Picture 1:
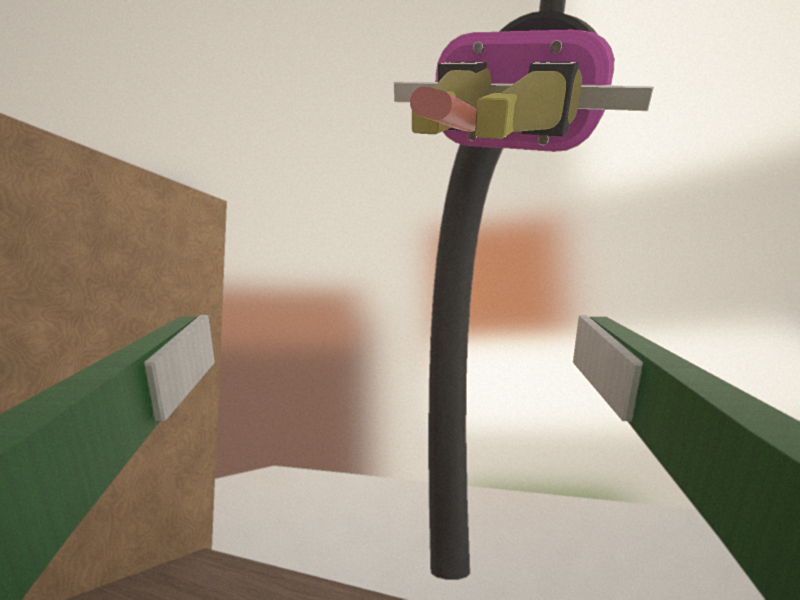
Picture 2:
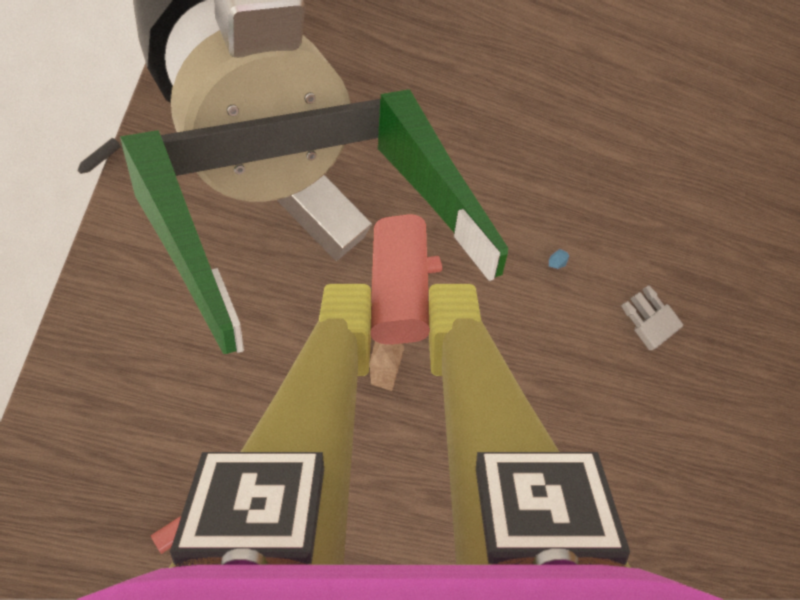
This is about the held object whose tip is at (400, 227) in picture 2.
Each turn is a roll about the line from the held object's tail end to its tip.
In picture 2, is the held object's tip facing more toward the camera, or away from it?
Away
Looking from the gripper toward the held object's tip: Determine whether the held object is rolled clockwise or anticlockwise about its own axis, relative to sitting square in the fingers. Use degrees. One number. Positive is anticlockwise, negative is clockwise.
10
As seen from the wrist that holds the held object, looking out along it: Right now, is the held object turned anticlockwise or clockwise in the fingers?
Anticlockwise
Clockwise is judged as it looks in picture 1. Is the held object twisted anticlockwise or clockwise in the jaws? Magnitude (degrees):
10 degrees clockwise
